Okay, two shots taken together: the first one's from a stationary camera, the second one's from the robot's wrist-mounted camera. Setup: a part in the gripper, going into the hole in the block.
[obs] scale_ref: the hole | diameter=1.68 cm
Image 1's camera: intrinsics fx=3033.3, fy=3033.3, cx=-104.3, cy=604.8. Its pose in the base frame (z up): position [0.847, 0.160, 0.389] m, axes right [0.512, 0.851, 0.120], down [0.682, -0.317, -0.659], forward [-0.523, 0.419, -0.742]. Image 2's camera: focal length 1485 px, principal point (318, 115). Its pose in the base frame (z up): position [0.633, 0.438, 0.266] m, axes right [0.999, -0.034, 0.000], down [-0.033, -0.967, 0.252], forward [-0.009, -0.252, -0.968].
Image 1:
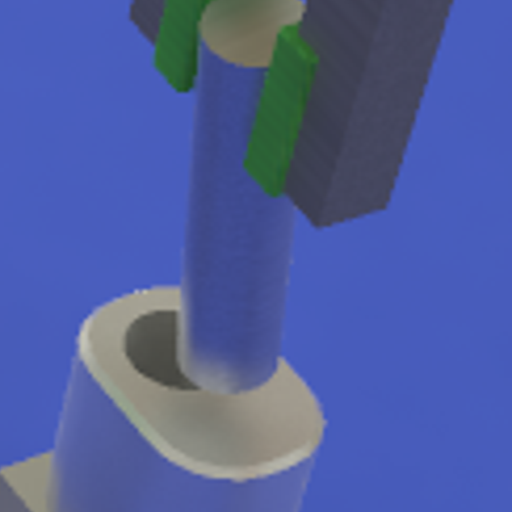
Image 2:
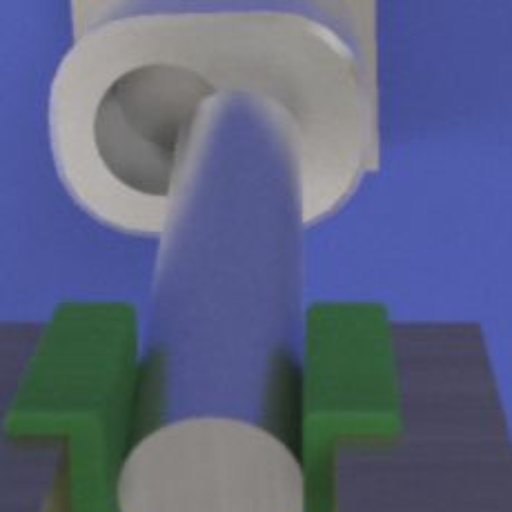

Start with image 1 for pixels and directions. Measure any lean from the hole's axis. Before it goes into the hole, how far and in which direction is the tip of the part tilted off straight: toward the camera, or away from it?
7° away from the camera

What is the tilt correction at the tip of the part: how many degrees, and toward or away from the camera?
7° toward the camera

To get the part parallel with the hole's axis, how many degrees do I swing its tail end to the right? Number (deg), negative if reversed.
7

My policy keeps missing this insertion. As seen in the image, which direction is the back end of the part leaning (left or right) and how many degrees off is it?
Left, 7 degrees

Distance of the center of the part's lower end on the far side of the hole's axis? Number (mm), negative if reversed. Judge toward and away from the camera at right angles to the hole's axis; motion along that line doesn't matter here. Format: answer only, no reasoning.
-7

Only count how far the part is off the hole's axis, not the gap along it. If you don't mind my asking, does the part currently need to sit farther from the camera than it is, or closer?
farther
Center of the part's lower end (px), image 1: (227, 354)
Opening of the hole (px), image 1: (179, 349)
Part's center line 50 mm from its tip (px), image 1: (251, 99)
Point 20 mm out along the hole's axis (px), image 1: (206, 246)
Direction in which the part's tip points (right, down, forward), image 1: [0.03, 0.59, 0.81]
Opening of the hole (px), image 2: (162, 130)
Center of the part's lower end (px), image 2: (239, 147)
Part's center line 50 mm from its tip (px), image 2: (219, 400)
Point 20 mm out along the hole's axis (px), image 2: (143, 178)
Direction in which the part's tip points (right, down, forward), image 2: [-0.01, -0.42, 0.91]
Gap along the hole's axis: 8 mm
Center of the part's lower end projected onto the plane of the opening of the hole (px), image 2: (243, 129)
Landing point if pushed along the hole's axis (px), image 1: (217, 393)
